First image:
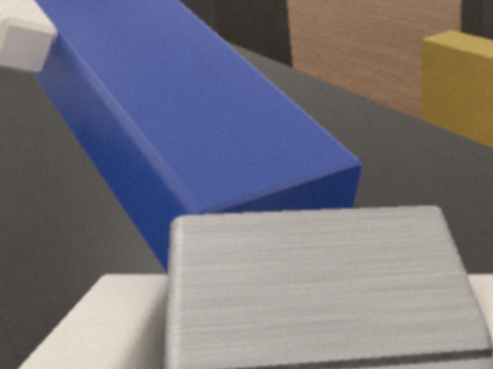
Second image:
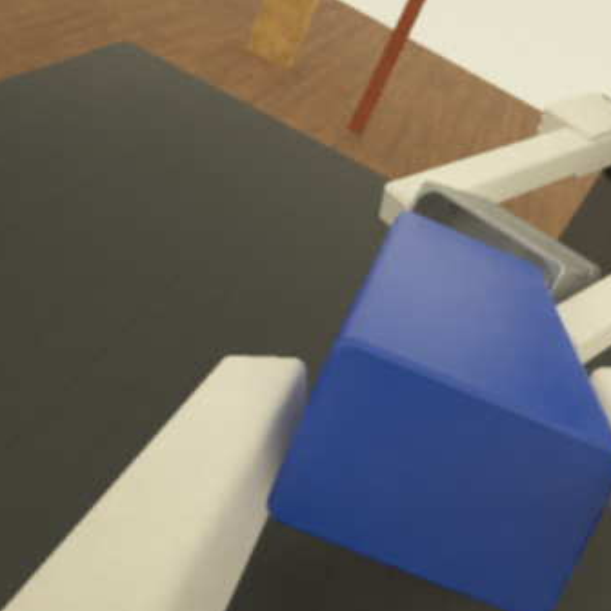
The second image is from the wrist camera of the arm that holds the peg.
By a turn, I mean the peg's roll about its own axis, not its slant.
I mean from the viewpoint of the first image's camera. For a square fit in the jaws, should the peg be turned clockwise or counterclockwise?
Clockwise
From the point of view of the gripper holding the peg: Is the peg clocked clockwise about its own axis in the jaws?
Yes
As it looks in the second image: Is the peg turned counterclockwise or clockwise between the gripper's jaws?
Clockwise
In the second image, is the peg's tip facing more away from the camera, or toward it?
Away
